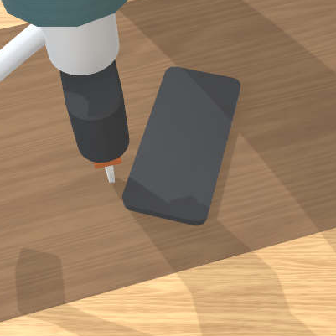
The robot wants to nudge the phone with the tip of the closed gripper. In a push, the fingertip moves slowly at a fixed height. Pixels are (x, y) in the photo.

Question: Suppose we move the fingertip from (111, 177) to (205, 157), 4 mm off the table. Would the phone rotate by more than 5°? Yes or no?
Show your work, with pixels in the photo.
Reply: In the photo, it goes mostly right.
The center of mass is at (184, 140).
The push's line passes below the center of mass.
Pushing right, below the center of mass, turns it counterclockwise.
Answer: Yes
